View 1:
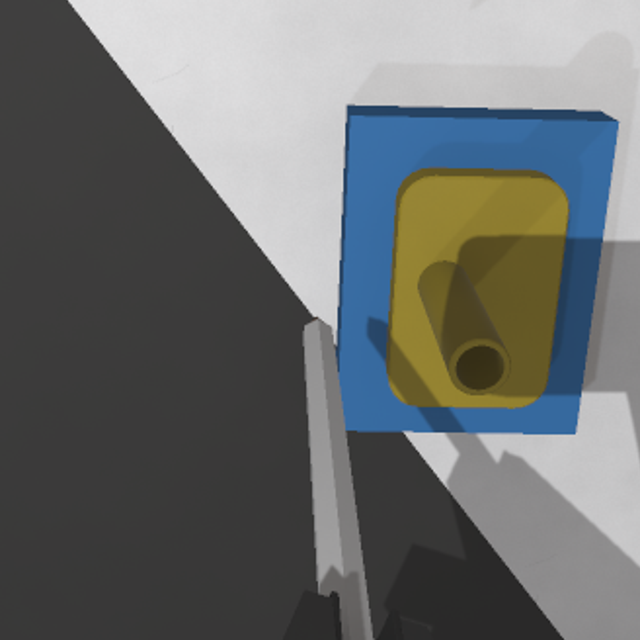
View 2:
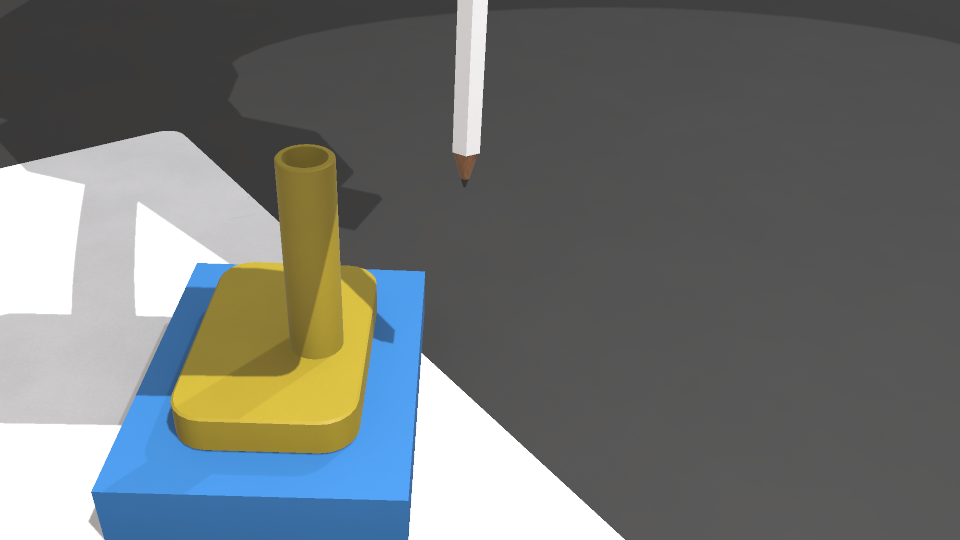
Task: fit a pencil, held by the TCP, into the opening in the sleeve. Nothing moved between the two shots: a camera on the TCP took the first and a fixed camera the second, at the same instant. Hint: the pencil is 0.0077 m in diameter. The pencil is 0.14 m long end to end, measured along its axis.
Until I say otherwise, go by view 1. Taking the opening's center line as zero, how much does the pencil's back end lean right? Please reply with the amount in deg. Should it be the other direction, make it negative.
0
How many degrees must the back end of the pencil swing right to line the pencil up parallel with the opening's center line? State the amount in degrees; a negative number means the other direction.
0
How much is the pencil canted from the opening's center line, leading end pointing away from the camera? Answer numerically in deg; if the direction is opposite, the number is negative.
0
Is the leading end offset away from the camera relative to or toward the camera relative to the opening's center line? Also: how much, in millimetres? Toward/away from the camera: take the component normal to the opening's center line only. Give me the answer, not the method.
24.9 mm toward
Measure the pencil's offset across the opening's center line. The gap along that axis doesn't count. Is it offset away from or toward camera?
Toward
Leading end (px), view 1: (316, 317)
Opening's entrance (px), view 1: (480, 368)
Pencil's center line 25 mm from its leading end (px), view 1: (320, 358)
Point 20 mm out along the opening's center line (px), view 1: (495, 403)
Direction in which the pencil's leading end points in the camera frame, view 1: [-0.01, -0.35, 0.94]
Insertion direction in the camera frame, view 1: [-0.01, -0.35, 0.94]
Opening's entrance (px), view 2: (304, 156)
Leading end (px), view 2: (464, 186)
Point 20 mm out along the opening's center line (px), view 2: (300, 84)
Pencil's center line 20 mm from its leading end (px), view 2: (467, 113)
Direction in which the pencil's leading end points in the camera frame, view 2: [-0.05, 0.83, 0.56]
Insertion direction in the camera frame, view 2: [-0.05, 0.83, 0.56]
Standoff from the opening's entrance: 0.2 mm
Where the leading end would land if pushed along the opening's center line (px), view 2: (464, 187)
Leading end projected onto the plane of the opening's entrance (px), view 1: (316, 317)
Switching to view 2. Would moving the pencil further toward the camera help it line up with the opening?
No
